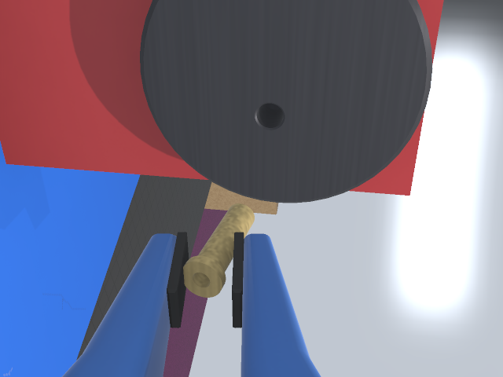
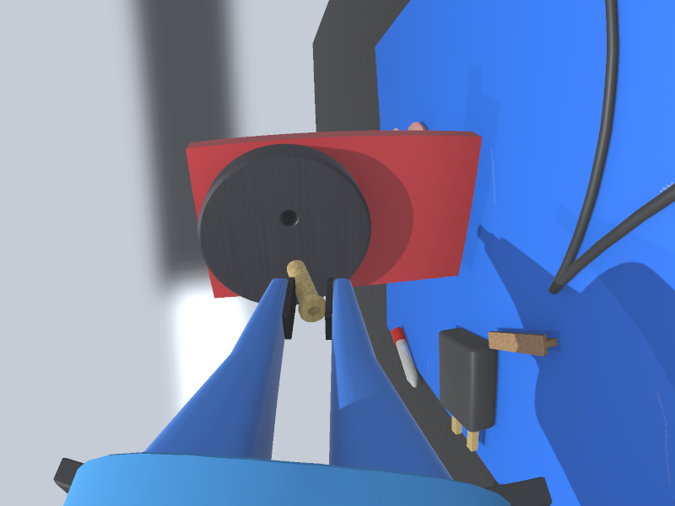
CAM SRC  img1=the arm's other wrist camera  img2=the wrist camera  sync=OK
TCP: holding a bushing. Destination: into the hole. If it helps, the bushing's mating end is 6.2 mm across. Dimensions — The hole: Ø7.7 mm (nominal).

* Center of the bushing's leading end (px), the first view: [241, 215]
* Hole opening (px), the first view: [269, 116]
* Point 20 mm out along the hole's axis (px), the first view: [260, 148]
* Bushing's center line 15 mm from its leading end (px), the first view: [216, 255]
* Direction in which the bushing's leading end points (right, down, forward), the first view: [0.31, -0.49, 0.81]
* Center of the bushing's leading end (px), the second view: [295, 267]
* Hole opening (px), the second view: [289, 218]
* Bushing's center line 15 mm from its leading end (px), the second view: [307, 294]
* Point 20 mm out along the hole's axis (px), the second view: [291, 241]
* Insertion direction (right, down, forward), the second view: [-0.15, -0.51, 0.84]
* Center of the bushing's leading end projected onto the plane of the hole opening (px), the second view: [290, 210]
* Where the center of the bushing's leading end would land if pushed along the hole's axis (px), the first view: [267, 129]

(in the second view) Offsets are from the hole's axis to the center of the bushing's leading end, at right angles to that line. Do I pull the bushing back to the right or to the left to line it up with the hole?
left

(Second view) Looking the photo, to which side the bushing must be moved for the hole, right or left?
Left

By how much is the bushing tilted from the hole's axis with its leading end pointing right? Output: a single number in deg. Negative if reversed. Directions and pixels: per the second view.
-10

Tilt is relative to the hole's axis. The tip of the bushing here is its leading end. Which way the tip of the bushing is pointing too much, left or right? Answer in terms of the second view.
It points too much to the left.

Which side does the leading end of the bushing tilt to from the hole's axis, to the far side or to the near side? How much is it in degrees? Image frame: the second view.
0 degrees

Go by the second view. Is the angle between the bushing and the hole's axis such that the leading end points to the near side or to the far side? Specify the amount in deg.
0 degrees

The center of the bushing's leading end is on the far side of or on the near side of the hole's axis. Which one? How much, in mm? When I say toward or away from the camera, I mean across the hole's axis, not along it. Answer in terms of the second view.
4.0 mm to the near side

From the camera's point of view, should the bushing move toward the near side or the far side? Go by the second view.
Toward the far side.

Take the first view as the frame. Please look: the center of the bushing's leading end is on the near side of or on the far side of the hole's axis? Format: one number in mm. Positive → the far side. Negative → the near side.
+4.1
